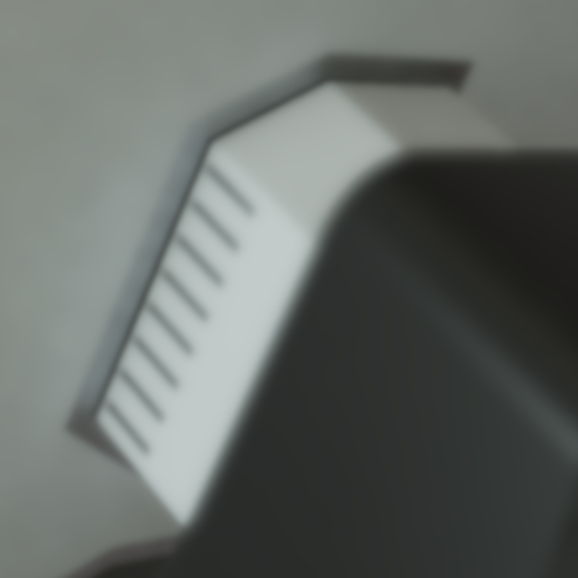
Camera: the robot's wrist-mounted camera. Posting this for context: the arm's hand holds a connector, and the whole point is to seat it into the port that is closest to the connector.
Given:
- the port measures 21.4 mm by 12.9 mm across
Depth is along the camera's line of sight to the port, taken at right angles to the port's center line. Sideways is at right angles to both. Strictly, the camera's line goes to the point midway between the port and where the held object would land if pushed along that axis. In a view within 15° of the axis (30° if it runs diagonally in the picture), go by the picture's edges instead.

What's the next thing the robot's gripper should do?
It's lined up and straight, so slide it straight in.
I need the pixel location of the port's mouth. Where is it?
[259, 273]
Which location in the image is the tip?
[261, 275]
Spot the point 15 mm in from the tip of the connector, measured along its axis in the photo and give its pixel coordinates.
[459, 483]
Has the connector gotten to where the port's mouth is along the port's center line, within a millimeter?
yes
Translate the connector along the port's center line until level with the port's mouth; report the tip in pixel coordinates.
[259, 273]
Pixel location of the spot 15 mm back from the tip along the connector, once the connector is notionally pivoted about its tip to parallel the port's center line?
[459, 482]
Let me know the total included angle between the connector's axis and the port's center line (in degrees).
0 degrees
